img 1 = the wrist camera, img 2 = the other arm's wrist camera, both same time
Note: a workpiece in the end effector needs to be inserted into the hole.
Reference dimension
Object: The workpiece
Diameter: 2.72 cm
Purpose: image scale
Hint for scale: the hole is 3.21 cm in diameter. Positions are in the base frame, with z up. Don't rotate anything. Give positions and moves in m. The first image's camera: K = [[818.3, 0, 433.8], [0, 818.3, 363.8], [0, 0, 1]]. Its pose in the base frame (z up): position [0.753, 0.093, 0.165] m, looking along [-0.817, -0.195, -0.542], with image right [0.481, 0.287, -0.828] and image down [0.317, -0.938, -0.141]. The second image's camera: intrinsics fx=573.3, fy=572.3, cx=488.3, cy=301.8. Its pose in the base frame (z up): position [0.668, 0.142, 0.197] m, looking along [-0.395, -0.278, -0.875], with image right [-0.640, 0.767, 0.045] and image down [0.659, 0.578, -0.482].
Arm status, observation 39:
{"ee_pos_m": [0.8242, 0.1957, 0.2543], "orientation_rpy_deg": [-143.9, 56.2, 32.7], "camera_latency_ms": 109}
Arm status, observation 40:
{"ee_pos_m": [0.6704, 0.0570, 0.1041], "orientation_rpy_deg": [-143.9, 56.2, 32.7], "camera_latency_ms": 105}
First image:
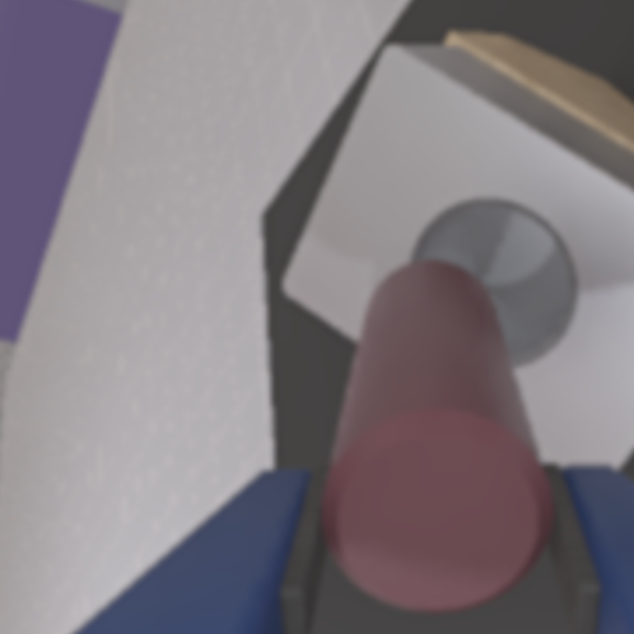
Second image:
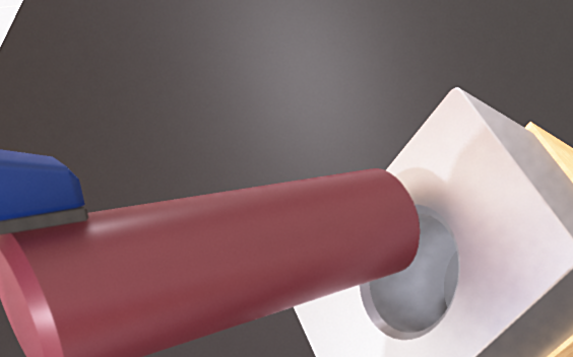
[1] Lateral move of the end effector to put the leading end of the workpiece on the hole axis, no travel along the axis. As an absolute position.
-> [0.6789, 0.0665, 0.0997]

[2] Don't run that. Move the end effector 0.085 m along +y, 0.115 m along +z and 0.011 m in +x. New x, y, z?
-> [0.6814, 0.1420, 0.2191]

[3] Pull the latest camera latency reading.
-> 105 ms
